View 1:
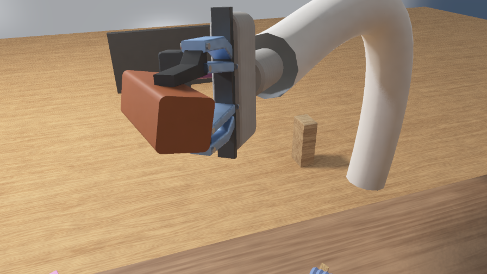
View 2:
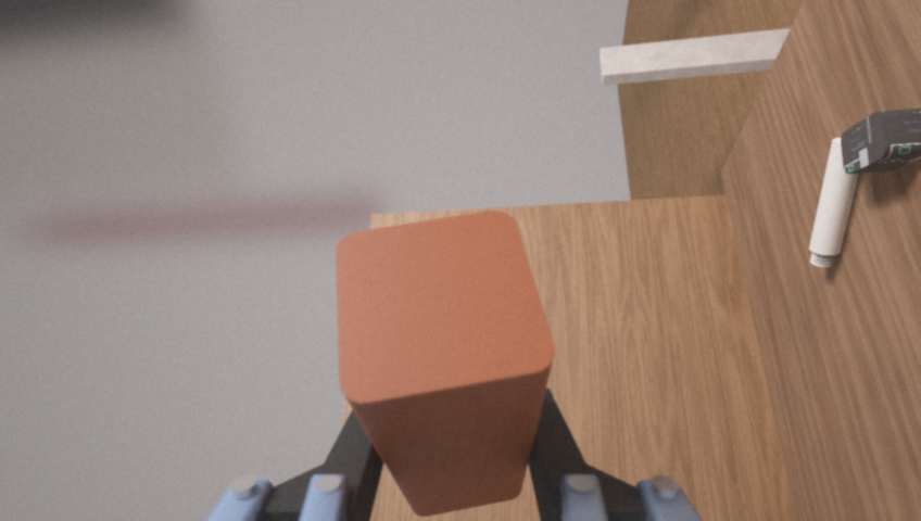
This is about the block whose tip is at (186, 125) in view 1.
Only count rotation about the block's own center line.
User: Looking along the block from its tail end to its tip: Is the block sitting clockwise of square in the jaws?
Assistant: No

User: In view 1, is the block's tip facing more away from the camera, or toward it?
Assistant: Toward
